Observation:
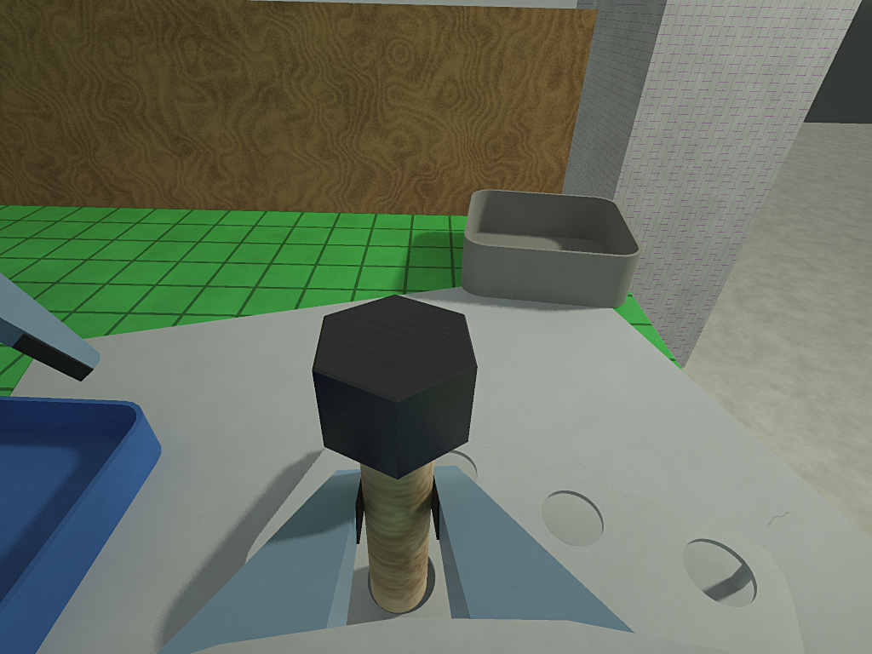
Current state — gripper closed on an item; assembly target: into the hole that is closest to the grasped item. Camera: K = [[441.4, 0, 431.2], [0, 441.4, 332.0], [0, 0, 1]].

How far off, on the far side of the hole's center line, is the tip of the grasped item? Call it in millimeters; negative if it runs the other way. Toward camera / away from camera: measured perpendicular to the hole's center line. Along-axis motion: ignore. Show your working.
Tip at [398, 582], hole at [401, 576]
Gap along the axis ≈ 1.4 mm
Pushed straight in, it lands at [398, 584]
Its miss has a component of 7.6 px closer to the camera
Scale that way ≈ 3.1 px/mm
Offset = 7.6 / 3.1 = 2.5 mm
Answer: -2.5

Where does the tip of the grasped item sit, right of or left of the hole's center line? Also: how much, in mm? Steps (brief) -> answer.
Tip at [398, 582], hole at [401, 576]
Gap along the axis ≈ 1.4 mm
Pushed straight in, it lands at [398, 584]
Its miss has a component of 3.0 px left
Scale that way ≈ 2.99 px/mm
Offset = 3.0 / 2.99 = 1.0 mm
Answer: 1.0 mm left

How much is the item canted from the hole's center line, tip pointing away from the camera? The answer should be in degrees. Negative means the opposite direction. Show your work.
Tip at [398, 582]
50 mm back along its center line: [397, 492]
If it were straight, that would be at [394, 495]
The difference has a component of 2.7 px farther from the camera
At about 3.34 px/mm, that's 2.7 / 3.34 = 0.8 mm
Its top leans asin(0.8 / 50) = 1° that way, so its tip points closer to the camera
Answer: -1

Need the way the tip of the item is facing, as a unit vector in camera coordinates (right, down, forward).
[-0.04, 0.81, 0.58]

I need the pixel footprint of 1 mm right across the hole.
3.0

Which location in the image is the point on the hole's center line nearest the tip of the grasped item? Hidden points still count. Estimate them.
[401, 574]
